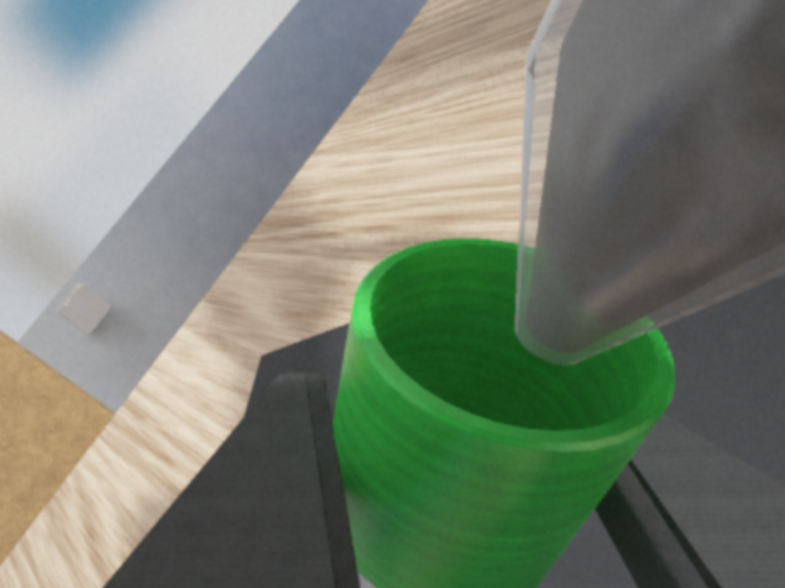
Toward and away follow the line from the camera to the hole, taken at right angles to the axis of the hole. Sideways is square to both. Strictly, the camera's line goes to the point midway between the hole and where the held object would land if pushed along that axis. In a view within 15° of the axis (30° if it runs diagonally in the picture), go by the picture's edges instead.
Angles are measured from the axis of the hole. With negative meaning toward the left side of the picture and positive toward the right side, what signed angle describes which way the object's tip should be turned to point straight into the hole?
+8°
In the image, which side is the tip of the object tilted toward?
Left
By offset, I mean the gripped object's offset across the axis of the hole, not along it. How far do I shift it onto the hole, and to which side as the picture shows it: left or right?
3.2 mm to the left
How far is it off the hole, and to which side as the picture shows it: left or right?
3.2 mm to the right
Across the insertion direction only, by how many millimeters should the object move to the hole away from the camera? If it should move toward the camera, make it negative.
+2.3 mm
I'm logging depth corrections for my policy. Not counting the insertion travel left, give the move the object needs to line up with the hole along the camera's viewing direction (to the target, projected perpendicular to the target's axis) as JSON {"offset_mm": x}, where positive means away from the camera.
{"offset_mm": 2.3}
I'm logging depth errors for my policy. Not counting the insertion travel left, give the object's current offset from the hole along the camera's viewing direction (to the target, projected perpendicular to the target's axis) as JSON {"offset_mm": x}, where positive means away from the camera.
{"offset_mm": -2.3}
